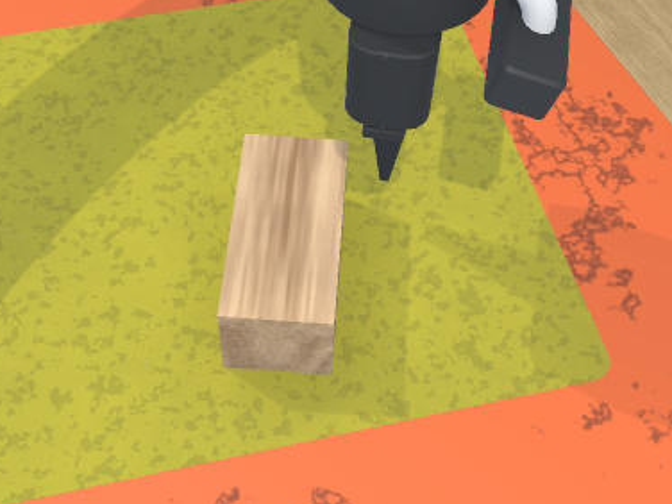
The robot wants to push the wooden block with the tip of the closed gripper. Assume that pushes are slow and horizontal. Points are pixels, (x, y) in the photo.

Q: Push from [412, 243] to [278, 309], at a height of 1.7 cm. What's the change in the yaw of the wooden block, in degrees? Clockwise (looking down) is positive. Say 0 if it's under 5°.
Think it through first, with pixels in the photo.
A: In the photo, it goes mostly left.
The center of mass is at [287, 251]. Projected to the push's height, it's at [287, 259].
The push's line passes below the center of mass.
Pushing left, below the center of mass, turns it clockwise.
Answer: 31
